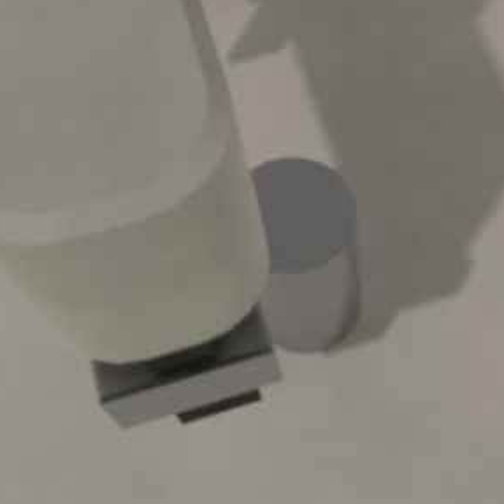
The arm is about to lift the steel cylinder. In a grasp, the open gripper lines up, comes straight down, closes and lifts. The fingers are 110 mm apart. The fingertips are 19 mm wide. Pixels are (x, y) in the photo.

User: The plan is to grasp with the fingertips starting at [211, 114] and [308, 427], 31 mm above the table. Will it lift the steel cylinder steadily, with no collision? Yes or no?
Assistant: Yes
